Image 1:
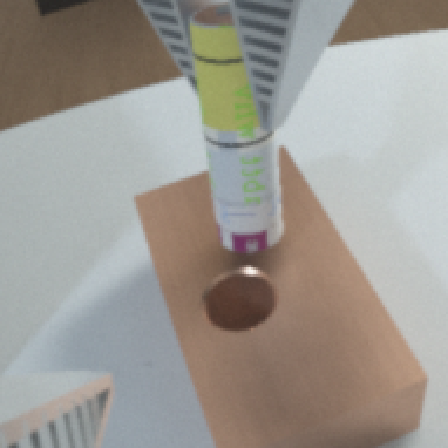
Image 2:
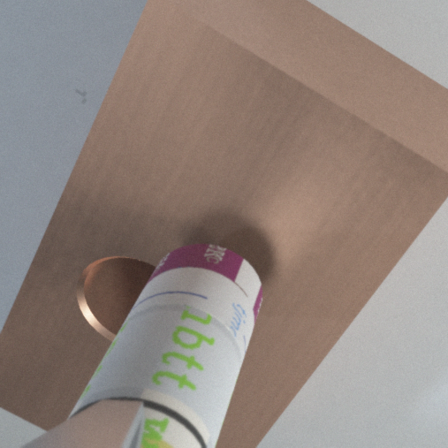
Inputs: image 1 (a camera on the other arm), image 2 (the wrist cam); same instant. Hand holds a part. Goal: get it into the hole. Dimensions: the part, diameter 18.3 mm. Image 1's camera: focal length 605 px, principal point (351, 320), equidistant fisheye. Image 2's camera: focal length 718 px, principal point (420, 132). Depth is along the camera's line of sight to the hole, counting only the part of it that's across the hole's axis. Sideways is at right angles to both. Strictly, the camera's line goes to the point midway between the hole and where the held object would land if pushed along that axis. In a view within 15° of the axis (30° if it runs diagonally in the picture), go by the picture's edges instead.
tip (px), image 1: (250, 232)
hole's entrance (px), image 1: (239, 299)
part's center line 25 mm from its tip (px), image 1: (242, 158)
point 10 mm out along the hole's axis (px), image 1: (233, 276)
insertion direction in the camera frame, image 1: [0.02, 0.57, 0.82]
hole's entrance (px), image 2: (133, 305)
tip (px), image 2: (208, 289)
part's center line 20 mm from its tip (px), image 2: (170, 373)
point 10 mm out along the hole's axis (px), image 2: (105, 343)
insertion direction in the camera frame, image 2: [0.12, -0.42, 0.90]
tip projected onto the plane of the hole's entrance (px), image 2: (220, 270)
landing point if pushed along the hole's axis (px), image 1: (253, 244)
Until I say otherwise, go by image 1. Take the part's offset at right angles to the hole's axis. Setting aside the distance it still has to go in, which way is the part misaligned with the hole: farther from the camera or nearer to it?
Farther
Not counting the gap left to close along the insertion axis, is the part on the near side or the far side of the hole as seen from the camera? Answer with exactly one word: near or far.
far
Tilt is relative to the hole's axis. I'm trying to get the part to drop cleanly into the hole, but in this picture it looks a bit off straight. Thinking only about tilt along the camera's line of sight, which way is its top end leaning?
Away from the camera
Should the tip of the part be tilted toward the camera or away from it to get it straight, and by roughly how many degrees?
Away from the camera, 6.0°
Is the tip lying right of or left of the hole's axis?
right
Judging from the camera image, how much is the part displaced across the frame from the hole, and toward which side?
7 mm toward the right
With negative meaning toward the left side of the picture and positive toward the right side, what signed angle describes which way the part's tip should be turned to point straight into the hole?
+4.4°
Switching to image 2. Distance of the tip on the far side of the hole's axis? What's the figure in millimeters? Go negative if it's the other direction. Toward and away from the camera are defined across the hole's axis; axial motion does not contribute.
-18
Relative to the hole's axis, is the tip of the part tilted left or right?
left
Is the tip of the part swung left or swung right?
It's swung left.
